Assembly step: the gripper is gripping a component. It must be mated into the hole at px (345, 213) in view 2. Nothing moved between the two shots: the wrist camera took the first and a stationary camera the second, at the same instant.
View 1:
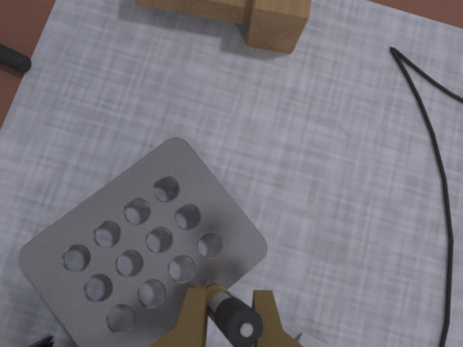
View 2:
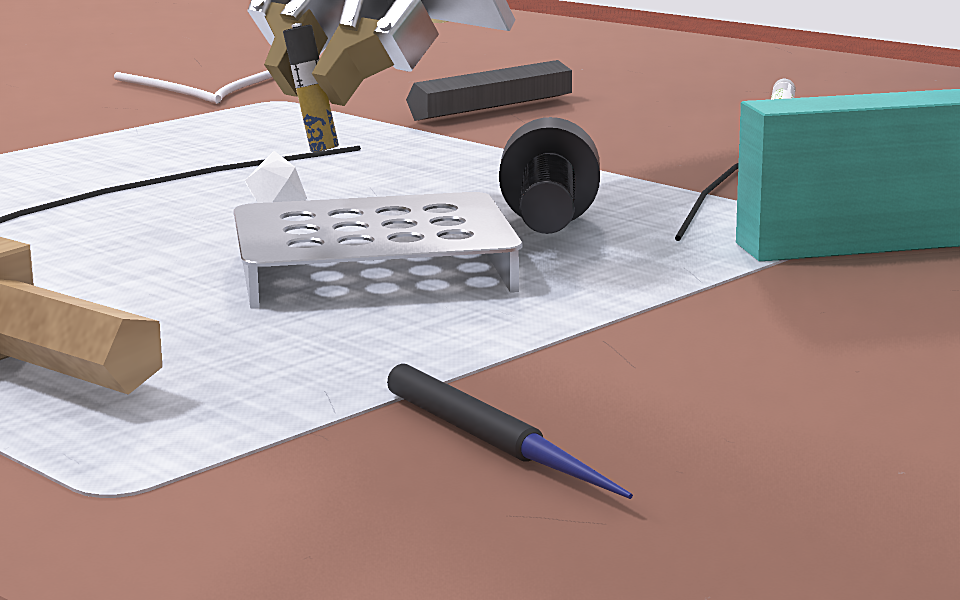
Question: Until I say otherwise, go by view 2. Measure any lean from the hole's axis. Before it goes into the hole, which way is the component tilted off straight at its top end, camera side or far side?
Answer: Far side

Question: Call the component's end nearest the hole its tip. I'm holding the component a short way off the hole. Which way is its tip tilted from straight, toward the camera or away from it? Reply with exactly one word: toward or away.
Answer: toward

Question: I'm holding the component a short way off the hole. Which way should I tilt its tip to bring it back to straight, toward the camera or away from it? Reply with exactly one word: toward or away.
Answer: away

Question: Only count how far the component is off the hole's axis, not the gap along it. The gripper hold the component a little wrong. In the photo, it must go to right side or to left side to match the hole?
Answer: Right side

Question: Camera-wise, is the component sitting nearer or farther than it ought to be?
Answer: farther

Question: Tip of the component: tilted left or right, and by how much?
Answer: Right by 10.8°

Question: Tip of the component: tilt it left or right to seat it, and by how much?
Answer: Left by 10.8°

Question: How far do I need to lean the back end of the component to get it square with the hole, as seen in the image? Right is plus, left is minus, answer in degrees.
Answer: 10.8°
